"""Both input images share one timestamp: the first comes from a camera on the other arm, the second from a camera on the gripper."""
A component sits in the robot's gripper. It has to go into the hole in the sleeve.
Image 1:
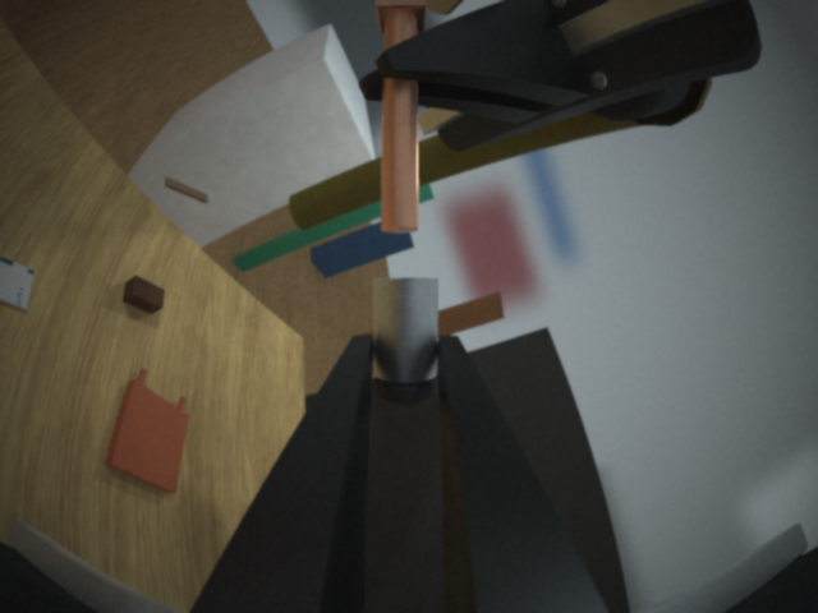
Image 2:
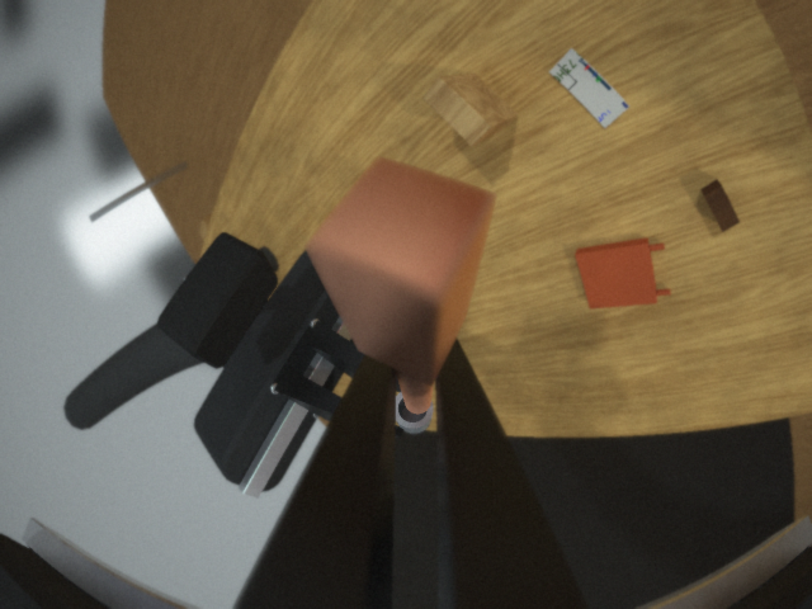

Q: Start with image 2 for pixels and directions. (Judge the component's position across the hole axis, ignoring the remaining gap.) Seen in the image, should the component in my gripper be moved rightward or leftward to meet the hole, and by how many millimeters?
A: Leftward, 1.7 mm
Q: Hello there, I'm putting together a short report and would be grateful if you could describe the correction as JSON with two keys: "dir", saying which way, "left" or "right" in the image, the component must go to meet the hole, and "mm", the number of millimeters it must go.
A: {"dir": "left", "mm": 1.7}
